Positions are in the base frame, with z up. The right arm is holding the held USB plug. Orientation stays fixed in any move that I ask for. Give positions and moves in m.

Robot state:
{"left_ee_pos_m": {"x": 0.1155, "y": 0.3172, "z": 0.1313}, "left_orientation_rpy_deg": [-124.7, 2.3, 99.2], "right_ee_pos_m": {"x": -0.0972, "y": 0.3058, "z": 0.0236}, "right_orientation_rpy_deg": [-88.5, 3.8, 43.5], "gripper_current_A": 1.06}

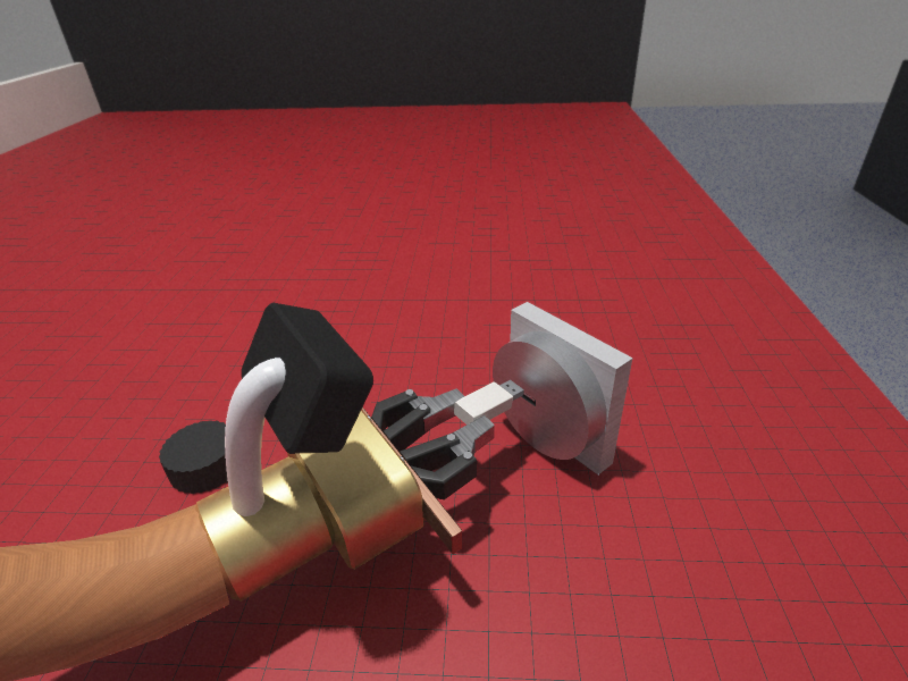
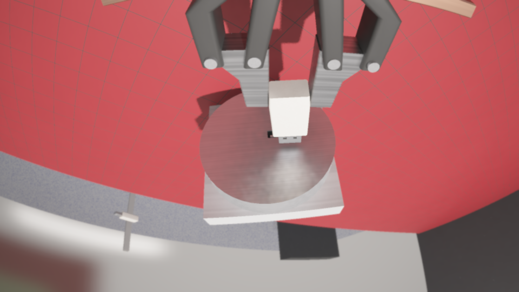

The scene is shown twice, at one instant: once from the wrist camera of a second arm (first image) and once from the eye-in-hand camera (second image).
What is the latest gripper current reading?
1.06 A
